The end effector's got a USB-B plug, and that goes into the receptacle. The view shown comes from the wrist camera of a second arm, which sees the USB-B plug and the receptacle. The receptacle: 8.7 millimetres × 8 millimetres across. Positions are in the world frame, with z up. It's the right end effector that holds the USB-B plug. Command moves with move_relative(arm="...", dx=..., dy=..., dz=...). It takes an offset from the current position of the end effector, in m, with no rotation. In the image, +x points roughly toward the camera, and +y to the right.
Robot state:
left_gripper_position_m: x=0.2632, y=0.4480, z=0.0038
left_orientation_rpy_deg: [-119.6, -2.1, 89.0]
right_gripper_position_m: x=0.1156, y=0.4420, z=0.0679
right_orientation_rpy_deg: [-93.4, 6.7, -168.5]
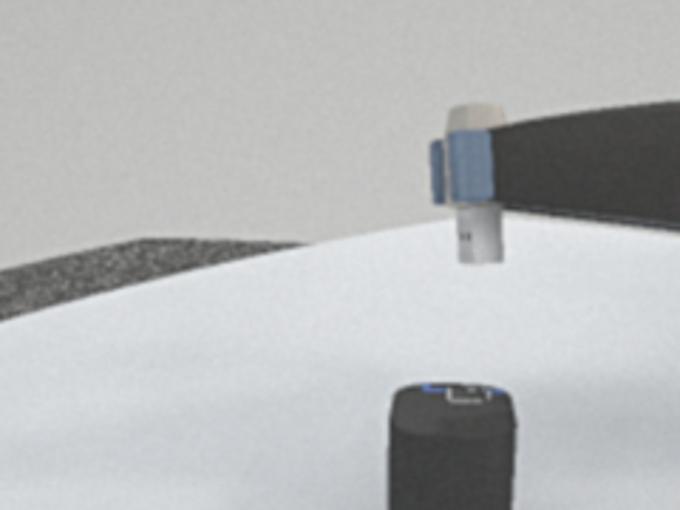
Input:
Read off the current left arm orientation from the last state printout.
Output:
[-119.6, -2.1, 89.0]
